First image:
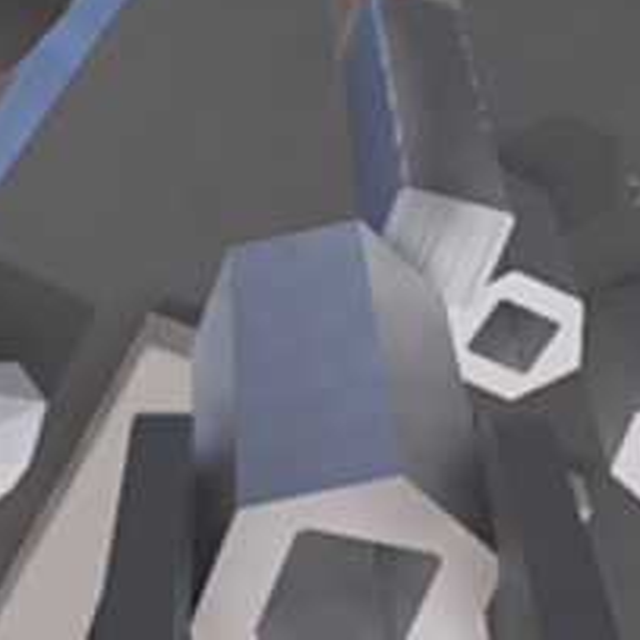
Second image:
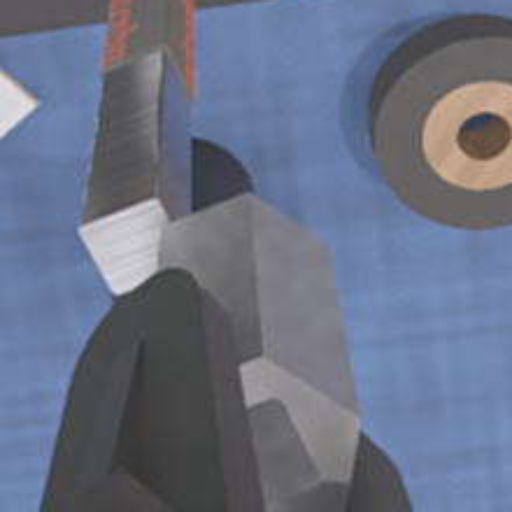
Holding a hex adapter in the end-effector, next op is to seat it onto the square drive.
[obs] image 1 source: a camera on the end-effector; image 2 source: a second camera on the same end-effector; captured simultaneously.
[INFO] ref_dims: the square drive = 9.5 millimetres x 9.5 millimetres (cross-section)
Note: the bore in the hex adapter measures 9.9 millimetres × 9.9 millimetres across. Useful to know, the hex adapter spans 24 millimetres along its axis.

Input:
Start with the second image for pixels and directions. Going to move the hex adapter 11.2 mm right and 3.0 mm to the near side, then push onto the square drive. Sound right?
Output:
Not yet. That move goes the wrong way. Swing the hex adapter's rear end 3 deg to the far side, pivoting on its leading end. Shift the hex adapter 11.2 mm left and 3.0 mm to the near side. Then push it straight on.
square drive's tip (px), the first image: (439, 249)
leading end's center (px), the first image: (316, 321)
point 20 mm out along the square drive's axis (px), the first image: (478, 454)
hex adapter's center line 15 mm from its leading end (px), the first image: (334, 479)
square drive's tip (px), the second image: (135, 247)
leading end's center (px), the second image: (238, 274)
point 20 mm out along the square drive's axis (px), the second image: (124, 398)
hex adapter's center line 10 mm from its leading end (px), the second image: (242, 341)
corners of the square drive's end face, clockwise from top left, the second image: (77, 228), (157, 197), (193, 266), (114, 295)
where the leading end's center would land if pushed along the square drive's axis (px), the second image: (238, 271)
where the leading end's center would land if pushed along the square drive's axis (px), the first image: (316, 315)
